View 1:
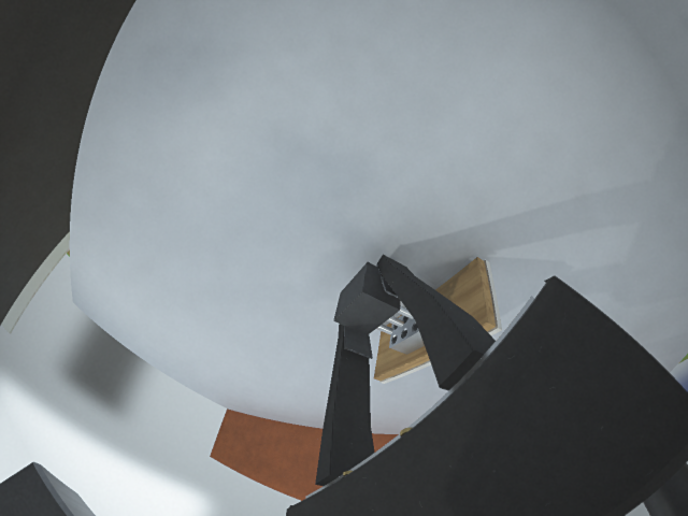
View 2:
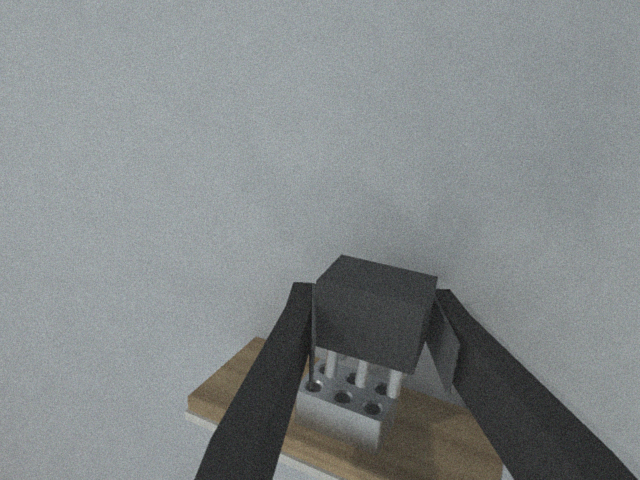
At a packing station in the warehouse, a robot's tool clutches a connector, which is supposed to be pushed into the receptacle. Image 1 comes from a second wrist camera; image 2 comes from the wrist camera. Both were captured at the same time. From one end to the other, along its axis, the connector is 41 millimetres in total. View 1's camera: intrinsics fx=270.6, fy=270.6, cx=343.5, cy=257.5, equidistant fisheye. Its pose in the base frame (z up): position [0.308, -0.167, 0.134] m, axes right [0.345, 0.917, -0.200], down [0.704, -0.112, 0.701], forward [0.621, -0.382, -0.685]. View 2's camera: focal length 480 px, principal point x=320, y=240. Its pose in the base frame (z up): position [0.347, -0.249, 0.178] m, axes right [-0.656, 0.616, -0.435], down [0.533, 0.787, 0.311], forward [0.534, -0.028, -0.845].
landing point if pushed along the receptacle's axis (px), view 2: x=364, y=388
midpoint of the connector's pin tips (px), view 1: x=402, y=316
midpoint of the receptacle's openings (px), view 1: x=404, y=326
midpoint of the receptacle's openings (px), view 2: x=348, y=387
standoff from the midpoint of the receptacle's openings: 6.8 mm
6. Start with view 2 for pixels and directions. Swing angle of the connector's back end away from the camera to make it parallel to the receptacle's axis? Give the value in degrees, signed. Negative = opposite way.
0
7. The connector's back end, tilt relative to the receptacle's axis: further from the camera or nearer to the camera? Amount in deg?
0°
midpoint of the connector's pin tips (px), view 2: x=365, y=374
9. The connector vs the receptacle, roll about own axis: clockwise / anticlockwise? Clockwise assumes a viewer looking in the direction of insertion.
anticlockwise
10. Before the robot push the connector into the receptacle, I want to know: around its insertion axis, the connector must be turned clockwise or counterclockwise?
Clockwise
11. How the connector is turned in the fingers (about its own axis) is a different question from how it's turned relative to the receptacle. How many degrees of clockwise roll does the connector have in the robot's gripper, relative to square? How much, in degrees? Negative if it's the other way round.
23
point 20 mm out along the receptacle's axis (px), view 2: x=353, y=343
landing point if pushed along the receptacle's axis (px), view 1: x=409, y=320
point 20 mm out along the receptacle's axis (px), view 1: x=381, y=315
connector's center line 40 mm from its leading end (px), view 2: x=378, y=280
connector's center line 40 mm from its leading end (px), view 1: x=351, y=292
